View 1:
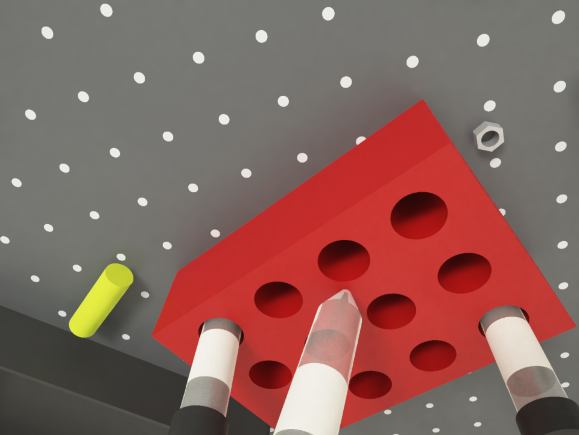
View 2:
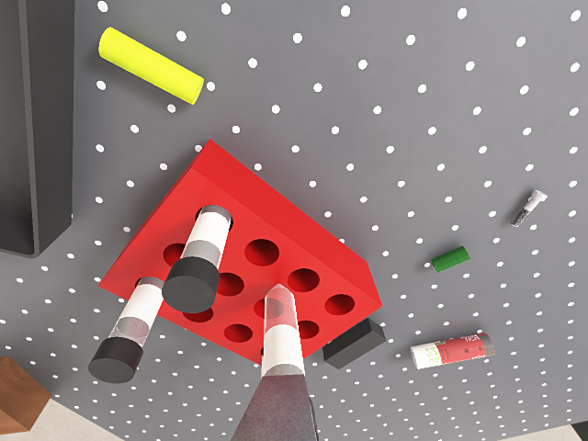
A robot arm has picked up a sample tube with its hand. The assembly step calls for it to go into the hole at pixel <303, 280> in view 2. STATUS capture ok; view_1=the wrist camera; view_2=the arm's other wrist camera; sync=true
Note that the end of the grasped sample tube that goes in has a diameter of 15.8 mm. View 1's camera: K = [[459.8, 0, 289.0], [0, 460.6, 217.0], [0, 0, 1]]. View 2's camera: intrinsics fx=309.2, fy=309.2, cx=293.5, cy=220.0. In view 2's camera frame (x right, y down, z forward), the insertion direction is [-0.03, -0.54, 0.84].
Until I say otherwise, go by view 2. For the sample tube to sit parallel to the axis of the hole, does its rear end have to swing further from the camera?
Yes
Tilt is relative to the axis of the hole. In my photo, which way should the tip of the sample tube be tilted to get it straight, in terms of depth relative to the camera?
Toward the camera
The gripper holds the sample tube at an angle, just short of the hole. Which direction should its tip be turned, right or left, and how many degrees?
Right, 3 degrees
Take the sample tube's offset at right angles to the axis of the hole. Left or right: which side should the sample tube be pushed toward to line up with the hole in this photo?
right
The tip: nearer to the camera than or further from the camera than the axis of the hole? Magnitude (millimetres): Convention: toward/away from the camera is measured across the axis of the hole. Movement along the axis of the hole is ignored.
3.3 mm further
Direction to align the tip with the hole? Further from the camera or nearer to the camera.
Nearer
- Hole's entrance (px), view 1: (343, 261)
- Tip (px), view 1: (345, 293)
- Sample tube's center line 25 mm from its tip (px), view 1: (333, 338)
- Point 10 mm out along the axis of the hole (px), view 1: (345, 279)
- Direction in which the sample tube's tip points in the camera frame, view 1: [0.27, -0.45, 0.85]
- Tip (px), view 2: (278, 286)
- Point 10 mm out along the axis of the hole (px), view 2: (304, 293)
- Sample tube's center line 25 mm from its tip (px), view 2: (280, 312)
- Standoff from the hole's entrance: 0.6 mm
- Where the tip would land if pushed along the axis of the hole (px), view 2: (278, 285)
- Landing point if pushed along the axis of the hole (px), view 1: (345, 292)
